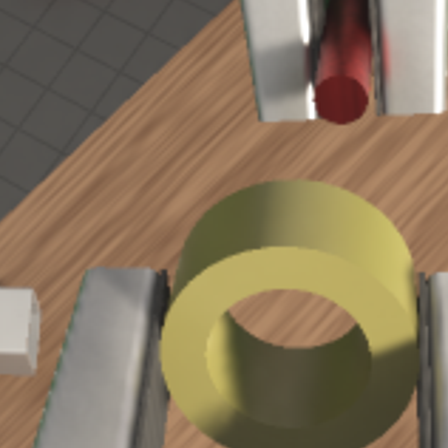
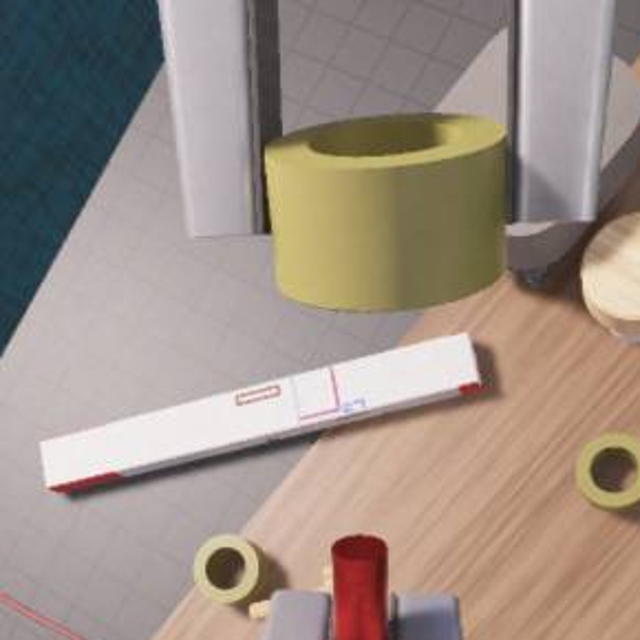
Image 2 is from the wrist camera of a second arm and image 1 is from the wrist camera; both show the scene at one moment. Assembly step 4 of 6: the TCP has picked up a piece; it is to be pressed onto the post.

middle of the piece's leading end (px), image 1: x=295, y=284
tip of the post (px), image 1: x=340, y=100
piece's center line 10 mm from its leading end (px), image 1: x=290, y=339
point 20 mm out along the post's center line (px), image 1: x=329, y=190
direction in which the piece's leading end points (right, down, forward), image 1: [0.15, -0.44, 0.89]
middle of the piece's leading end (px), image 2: x=390, y=273
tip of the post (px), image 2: x=359, y=547
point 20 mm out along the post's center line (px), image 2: x=356, y=374
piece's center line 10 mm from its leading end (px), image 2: x=385, y=174
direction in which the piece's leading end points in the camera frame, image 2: [0.10, 0.86, 0.50]
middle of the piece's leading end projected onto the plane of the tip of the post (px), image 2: x=390, y=526
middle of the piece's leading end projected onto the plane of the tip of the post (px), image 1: x=315, y=142
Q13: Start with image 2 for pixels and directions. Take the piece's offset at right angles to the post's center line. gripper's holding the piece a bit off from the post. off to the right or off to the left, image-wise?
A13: to the right
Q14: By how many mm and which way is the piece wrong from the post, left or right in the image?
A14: 3.5 mm right
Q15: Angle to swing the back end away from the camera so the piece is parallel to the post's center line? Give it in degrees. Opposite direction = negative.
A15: +3
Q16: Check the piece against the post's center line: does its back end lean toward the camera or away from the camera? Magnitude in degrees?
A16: 3° toward
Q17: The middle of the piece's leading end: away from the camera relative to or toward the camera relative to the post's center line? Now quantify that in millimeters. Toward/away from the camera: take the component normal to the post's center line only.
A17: 5.1 mm away
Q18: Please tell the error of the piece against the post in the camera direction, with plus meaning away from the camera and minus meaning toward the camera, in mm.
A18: +5.1 mm
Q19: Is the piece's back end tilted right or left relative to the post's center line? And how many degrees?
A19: 2° left
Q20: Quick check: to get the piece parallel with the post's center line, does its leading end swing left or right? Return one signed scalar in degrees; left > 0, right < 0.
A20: +2
